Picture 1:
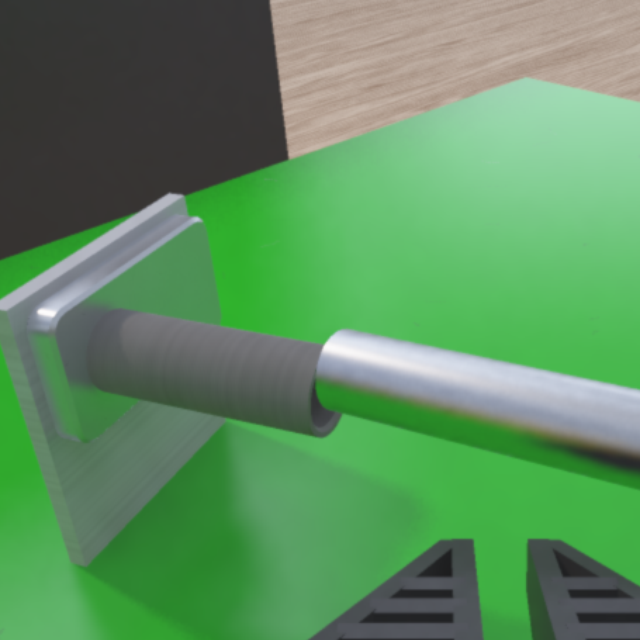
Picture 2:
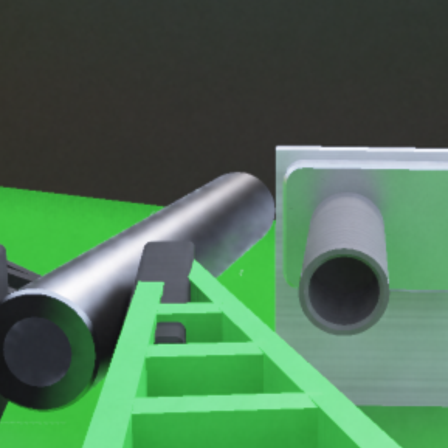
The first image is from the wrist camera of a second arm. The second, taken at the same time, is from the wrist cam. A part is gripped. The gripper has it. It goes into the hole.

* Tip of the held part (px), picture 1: (340, 369)
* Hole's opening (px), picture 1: (329, 392)
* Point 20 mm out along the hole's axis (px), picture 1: (417, 409)
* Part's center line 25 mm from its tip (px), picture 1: (464, 398)
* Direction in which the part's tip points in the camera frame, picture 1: [-0.87, -0.18, 0.45]
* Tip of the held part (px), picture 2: (238, 209)
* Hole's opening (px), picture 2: (344, 292)
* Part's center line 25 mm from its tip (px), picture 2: (203, 233)
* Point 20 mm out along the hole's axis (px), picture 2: (342, 323)
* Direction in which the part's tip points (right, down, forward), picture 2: [0.13, -0.13, 0.98]
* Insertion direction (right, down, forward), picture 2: [-0.01, -0.18, 0.98]
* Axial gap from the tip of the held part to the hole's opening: 14.9 mm
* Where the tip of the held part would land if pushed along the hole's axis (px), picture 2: (245, 192)
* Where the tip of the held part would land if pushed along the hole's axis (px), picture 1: (267, 356)
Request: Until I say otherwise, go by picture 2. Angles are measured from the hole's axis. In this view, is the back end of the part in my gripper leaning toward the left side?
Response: Yes
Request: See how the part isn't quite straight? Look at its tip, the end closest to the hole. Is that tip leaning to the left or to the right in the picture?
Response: Right
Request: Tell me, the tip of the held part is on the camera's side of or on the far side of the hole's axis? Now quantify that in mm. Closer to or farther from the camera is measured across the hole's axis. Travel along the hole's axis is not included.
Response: 17.0 mm to the camera's side
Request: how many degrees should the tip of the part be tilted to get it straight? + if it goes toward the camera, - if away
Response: +2°
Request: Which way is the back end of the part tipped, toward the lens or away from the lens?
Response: Toward the lens
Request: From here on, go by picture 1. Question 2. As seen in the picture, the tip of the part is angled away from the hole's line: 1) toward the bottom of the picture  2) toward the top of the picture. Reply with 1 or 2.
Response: 2
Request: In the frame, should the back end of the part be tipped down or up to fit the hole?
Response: up
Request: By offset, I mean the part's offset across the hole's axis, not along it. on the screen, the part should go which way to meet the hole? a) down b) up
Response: a
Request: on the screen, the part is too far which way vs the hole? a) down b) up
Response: b
